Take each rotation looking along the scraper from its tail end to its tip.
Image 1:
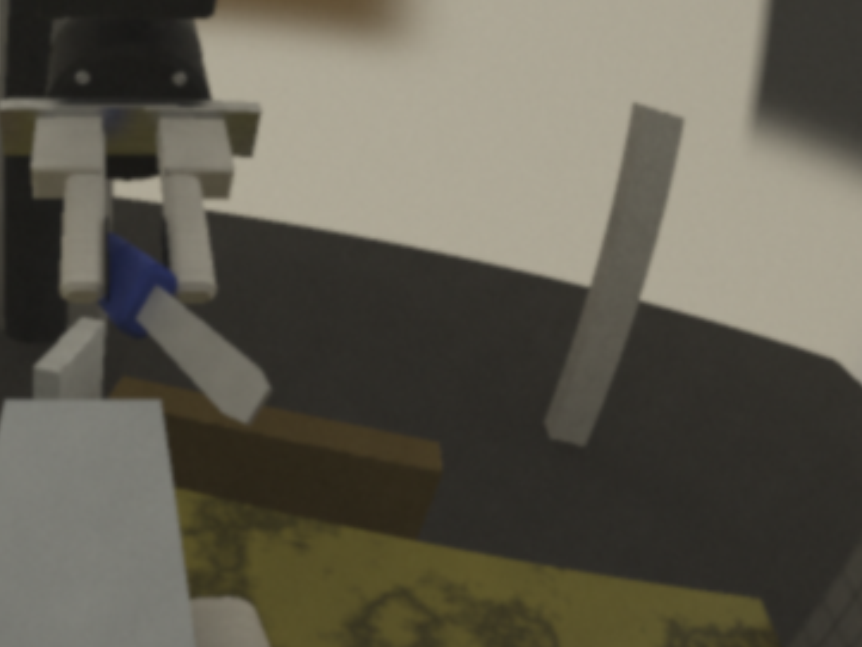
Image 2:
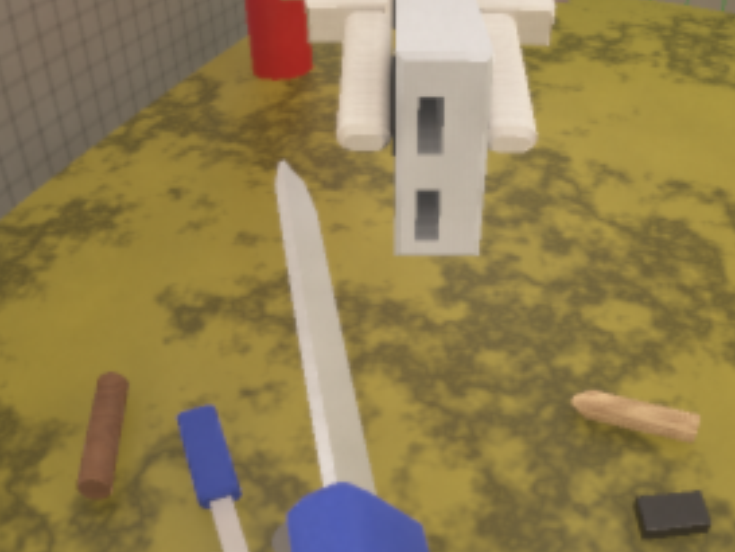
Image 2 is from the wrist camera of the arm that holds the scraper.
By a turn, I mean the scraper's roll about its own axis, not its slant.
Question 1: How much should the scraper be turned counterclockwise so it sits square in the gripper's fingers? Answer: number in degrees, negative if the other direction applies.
-31
